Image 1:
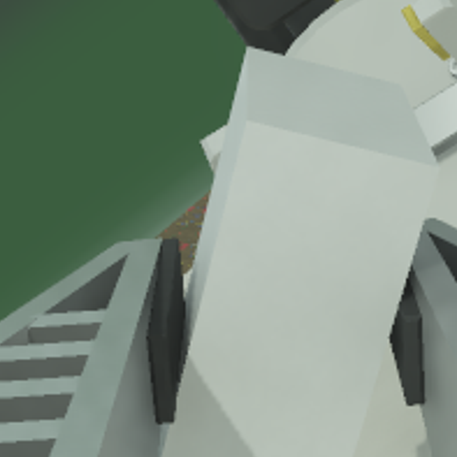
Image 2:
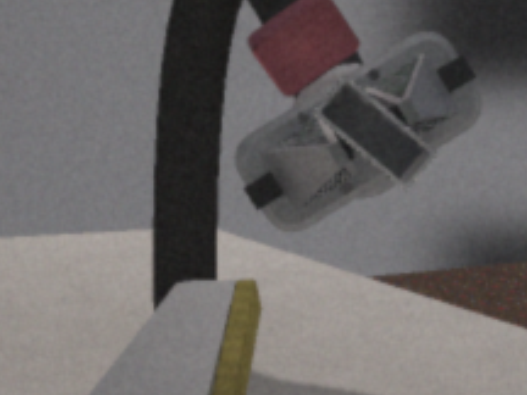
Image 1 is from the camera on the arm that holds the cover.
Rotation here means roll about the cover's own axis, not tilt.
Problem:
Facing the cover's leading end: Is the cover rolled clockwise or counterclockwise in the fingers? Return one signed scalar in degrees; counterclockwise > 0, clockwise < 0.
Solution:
18.4
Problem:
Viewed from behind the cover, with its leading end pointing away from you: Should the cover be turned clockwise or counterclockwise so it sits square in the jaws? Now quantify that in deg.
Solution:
18.4 degrees counterclockwise
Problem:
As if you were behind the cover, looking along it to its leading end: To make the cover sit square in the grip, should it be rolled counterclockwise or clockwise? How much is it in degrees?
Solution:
18.4 degrees counterclockwise
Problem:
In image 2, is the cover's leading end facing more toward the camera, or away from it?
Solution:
toward
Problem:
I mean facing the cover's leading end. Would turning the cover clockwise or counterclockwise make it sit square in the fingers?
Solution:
clockwise
